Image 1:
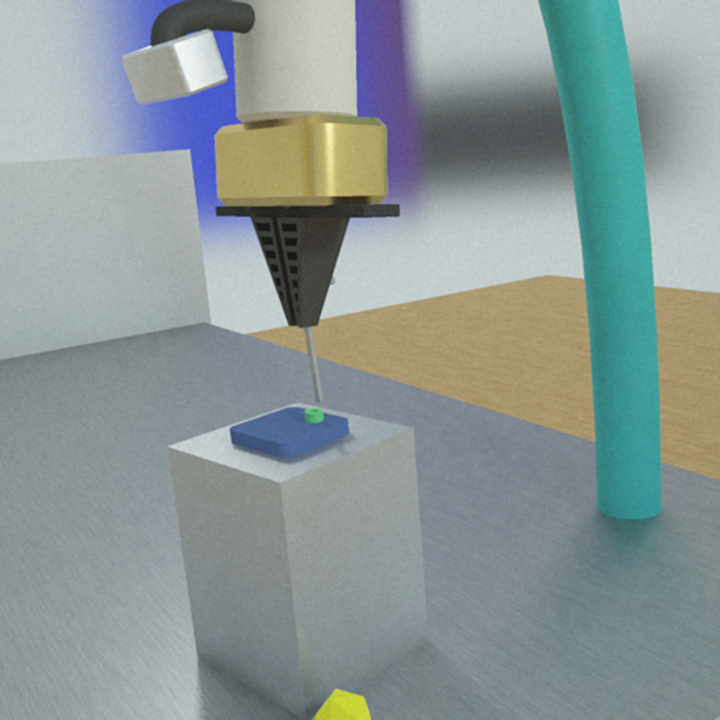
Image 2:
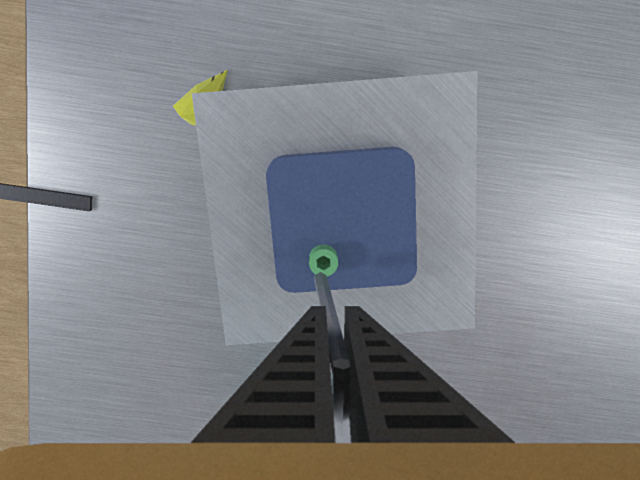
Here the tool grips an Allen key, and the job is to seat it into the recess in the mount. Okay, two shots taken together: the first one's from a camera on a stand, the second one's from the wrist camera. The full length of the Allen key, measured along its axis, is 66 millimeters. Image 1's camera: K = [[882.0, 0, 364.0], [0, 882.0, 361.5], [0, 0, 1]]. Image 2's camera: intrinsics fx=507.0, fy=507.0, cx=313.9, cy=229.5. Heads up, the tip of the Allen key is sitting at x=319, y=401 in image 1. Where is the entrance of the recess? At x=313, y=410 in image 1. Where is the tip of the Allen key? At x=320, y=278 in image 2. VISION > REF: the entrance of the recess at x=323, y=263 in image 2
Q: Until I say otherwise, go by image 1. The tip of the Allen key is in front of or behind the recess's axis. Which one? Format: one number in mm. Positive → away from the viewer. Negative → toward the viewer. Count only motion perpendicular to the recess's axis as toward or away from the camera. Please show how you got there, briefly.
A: Image 1: tip at x=319, y=401, recess at x=313, y=410
Image 2: tip at x=320, y=278, recess at x=323, y=263
Let g be the gap along the axis, d the offset away from image 1's camera, and s the offset to the right in image 1
s ≈ 3.7 mm
In image 1 it looks 4.6 mm out along the axis: 0.96 g + 0.28 d = 4.6
In image 2 it looks -1.4 mm across the axis (right is positive): 0.77 d - 0.64 s = -1.4
Solving: g = 4.4 mm, d = 1.3 mm
So: 1.3
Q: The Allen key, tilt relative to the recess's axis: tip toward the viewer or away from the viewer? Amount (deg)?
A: Toward, 2 degrees
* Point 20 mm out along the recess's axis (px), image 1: x=310, y=375
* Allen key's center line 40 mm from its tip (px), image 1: x=307, y=330
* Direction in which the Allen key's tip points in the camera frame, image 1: [0.15, 0.97, 0.21]
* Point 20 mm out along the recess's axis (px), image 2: x=324, y=284
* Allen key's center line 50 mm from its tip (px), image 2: x=335, y=345
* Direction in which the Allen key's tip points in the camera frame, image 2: [-0.06, -0.23, 0.97]
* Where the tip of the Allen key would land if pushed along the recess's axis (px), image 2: x=320, y=273
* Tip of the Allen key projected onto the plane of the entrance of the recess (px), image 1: x=320, y=409
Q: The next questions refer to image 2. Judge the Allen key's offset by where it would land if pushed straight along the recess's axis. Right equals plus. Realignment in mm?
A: 1.3 mm
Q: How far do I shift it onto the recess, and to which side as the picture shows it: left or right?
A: 1.3 mm to the right
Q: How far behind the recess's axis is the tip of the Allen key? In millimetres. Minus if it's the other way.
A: 3.7
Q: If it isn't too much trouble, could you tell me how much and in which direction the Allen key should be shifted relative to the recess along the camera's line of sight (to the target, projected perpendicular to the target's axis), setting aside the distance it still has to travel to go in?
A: 3.7 mm toward the camera
